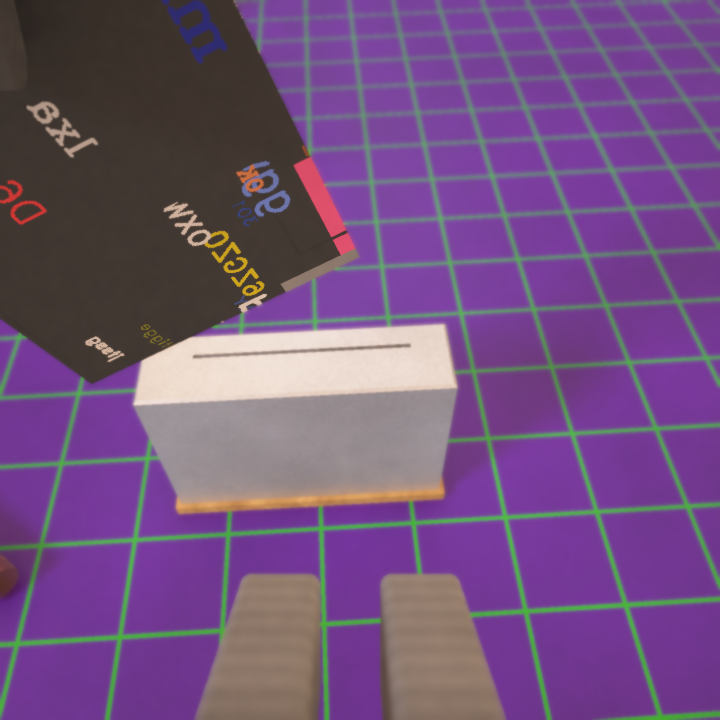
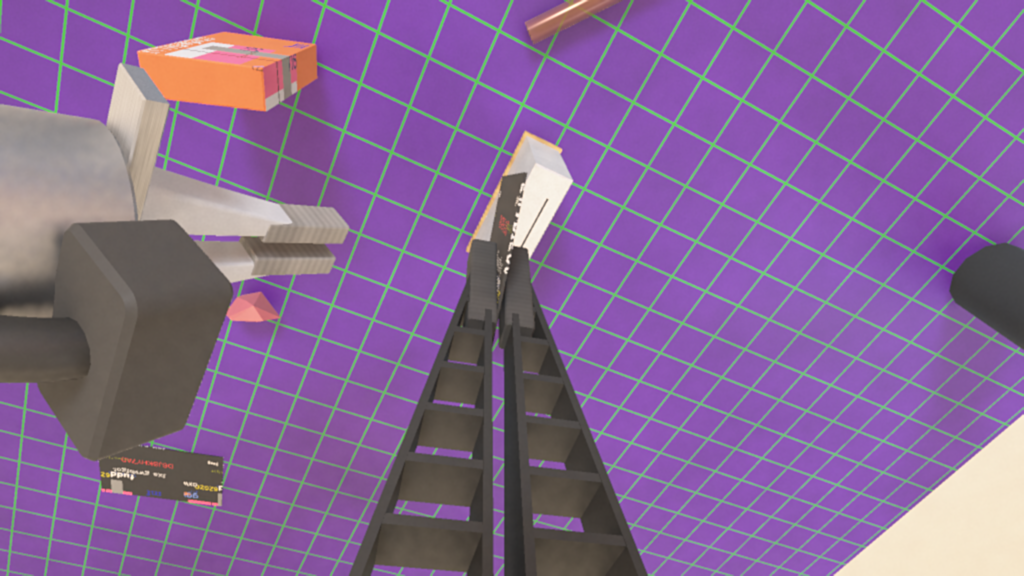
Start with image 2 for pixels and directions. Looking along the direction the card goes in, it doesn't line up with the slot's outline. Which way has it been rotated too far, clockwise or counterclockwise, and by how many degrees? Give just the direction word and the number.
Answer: counterclockwise 14
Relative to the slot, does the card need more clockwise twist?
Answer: Yes.
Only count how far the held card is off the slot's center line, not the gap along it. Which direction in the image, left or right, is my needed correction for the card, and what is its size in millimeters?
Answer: Right, 14.2 mm
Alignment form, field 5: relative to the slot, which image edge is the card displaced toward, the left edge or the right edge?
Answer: Left edge
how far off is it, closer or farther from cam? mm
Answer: closer, 22.8 mm
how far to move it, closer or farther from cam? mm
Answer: farther, 22.8 mm
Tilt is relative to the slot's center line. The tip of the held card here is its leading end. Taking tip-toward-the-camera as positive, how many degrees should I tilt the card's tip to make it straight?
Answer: 18 degrees
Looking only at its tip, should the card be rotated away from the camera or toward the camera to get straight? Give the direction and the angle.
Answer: Toward the camera, 18°
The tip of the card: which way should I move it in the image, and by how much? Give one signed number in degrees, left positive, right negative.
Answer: -4°
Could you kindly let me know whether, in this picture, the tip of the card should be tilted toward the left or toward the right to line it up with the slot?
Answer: The tip should be tilted toward the right.
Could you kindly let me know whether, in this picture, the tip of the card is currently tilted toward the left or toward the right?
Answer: The tip is tilted toward the left.
